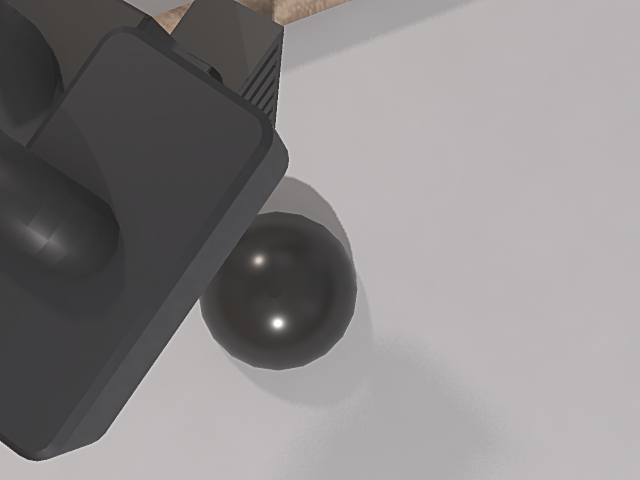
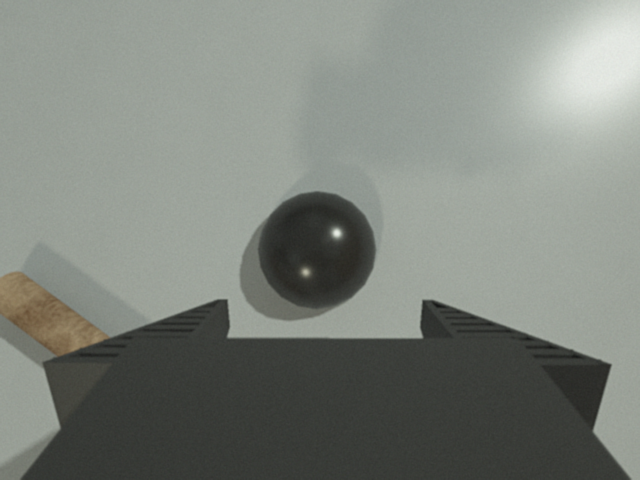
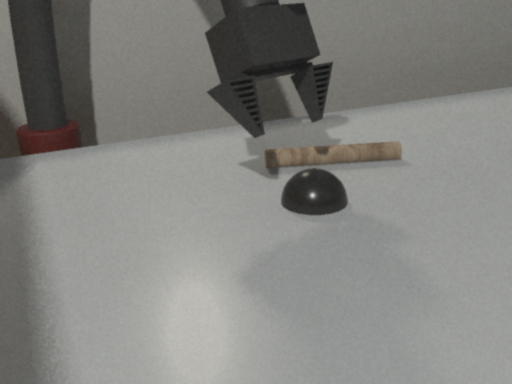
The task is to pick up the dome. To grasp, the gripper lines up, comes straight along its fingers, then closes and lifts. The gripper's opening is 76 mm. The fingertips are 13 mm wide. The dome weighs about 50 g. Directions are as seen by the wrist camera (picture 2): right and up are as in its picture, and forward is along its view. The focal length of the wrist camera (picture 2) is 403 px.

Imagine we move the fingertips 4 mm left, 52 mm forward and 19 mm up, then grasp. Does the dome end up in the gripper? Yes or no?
No
